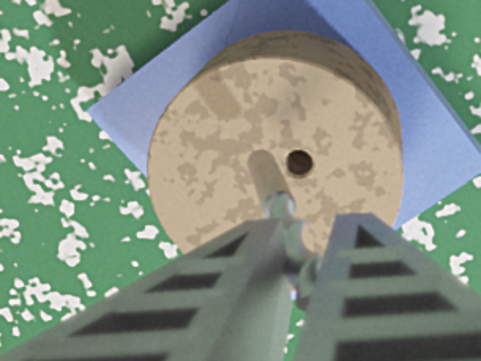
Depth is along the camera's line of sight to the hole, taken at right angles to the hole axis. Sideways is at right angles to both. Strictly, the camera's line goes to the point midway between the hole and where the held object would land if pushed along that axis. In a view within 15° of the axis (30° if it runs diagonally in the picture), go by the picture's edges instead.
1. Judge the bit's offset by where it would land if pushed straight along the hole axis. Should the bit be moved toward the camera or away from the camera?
away from the camera
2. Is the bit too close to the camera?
Yes.
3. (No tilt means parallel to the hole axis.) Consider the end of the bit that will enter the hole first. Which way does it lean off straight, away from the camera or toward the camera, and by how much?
Away from the camera, 12°
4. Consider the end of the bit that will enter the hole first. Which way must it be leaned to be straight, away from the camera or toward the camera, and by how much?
Toward the camera, 12°
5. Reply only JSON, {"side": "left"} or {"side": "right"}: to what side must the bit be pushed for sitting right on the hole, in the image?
{"side": "right"}
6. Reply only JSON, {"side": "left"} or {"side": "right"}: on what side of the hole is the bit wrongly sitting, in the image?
{"side": "left"}
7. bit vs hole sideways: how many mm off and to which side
7.1 mm, left
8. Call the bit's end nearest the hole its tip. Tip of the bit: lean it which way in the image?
Right
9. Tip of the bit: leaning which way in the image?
Left
